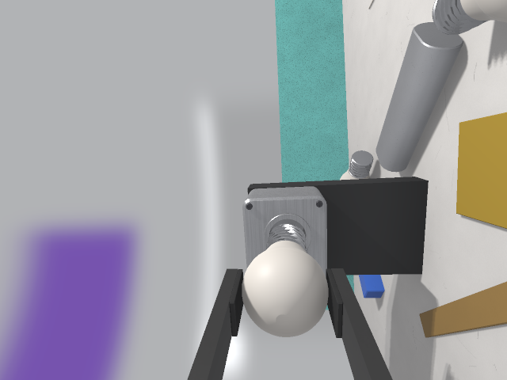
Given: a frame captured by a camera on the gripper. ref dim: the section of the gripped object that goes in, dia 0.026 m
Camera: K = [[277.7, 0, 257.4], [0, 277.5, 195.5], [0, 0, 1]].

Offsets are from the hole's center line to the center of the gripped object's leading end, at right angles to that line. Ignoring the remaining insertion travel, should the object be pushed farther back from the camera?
Yes.

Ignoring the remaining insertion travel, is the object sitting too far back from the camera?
No.

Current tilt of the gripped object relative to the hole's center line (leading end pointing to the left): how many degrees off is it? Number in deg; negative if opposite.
-2

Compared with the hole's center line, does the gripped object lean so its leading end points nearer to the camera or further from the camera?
nearer

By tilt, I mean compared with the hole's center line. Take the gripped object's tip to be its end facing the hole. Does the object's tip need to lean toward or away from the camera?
It needs to lean away from the camera.
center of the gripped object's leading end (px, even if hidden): (286, 240)
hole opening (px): (287, 236)
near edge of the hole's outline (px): (286, 219)
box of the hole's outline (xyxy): [269, 219, 306, 253]
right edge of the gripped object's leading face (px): (304, 240)
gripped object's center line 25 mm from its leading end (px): (285, 259)
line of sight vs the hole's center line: 20°
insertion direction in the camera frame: [0.09, -0.21, 0.97]
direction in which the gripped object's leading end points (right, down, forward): [0.12, -0.31, 0.94]
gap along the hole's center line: 15.1 mm
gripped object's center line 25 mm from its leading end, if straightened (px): (287, 255)
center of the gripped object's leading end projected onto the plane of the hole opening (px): (286, 232)
